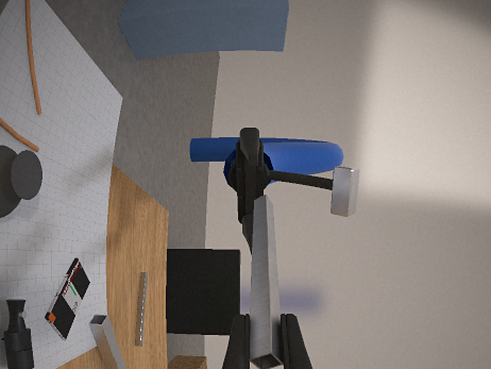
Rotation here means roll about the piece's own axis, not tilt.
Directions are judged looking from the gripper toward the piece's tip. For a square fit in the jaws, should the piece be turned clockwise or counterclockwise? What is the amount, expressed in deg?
Clockwise, 30°

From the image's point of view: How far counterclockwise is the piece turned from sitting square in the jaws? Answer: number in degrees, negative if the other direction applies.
30
